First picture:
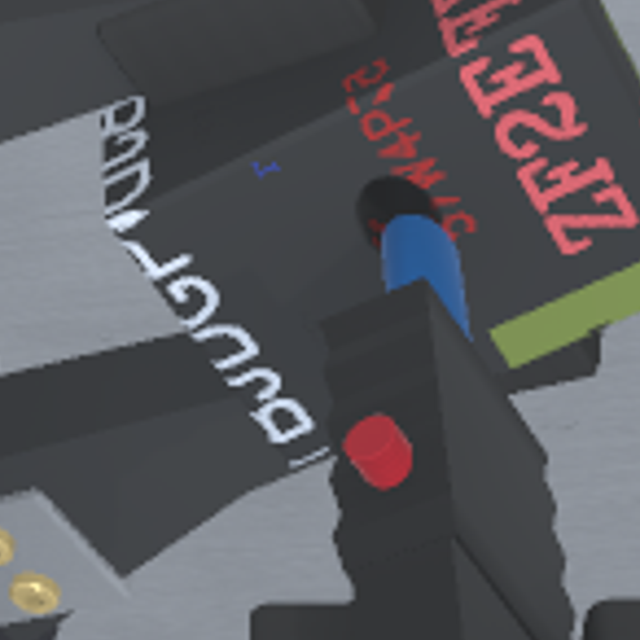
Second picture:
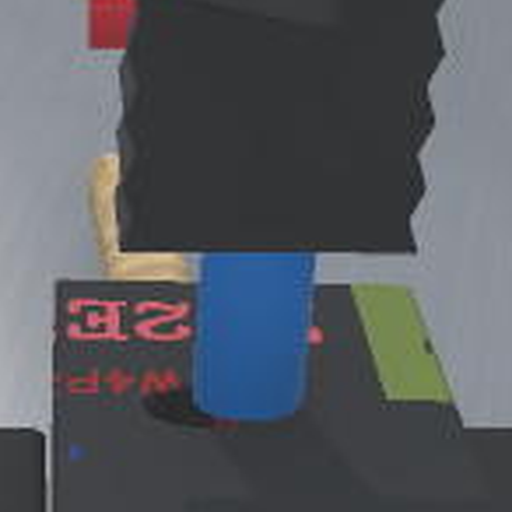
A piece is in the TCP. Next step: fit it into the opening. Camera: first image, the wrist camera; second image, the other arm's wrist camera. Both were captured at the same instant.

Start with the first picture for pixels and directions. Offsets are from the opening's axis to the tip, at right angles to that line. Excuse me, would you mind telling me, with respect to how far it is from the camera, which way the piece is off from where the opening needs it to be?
Too far from the camera
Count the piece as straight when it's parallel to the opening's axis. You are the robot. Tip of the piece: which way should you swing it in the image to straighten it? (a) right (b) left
b
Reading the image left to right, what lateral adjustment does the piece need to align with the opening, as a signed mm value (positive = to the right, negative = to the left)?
-0.9 mm
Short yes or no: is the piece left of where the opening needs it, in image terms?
No
